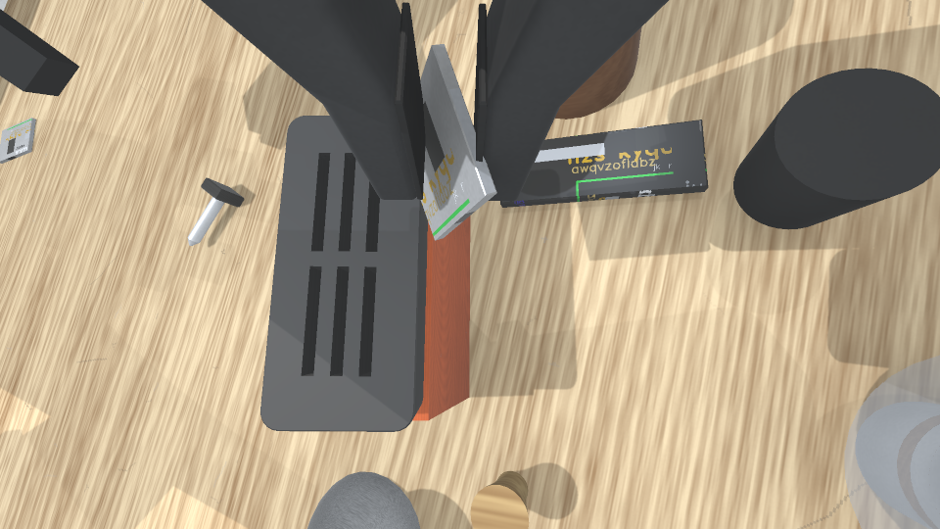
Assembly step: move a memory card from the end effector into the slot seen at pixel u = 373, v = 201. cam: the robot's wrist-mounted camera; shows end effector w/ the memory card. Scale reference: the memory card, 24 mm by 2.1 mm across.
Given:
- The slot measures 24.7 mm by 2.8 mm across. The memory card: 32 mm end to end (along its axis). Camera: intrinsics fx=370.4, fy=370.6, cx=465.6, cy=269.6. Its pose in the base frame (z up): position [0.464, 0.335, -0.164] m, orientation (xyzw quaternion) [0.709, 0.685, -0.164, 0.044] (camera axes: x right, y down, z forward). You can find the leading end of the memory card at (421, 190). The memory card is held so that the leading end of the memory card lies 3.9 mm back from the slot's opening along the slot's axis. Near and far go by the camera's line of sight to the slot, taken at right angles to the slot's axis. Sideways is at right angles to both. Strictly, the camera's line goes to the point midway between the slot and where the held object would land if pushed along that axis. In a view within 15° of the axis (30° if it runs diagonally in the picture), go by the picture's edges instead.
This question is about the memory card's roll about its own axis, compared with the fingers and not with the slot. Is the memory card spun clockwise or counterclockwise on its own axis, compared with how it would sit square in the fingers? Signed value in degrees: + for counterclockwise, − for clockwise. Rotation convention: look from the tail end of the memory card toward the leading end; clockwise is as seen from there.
+20.9
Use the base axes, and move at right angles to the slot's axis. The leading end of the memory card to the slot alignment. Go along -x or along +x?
+x
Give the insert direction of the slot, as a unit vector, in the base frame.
[-0.01, -0.30, -0.95]
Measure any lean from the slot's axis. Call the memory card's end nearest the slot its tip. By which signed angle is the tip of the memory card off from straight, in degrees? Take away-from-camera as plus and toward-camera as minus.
+9.5°
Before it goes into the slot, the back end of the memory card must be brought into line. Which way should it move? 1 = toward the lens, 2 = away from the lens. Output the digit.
2
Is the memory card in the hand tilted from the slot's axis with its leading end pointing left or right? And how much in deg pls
left, 15.2°
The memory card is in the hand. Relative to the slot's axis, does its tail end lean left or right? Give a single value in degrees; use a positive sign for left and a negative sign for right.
-15.2
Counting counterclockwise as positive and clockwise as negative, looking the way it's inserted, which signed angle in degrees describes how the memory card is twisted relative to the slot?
21.2°
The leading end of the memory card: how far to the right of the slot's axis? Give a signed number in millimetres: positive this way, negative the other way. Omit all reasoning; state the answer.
+11.2
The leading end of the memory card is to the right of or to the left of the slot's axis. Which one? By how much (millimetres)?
right, 11.2 mm
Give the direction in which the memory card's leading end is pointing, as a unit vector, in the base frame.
[-0.03, -0.58, -0.82]
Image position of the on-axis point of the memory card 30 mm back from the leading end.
(460, 125)
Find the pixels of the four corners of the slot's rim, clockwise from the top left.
(370, 153), (382, 153), (377, 251), (365, 251)
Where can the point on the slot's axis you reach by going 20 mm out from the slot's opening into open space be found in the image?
(348, 163)
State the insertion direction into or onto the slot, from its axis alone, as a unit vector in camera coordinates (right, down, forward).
[-0.01, 0.17, 0.99]
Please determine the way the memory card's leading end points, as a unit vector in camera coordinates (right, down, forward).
[-0.31, 0.13, 0.94]
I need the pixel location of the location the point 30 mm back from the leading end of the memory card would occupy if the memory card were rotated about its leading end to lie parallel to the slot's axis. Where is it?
(399, 114)
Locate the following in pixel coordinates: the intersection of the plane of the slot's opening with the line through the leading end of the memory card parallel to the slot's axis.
(423, 196)
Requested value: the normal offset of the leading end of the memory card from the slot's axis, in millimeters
11.9 mm
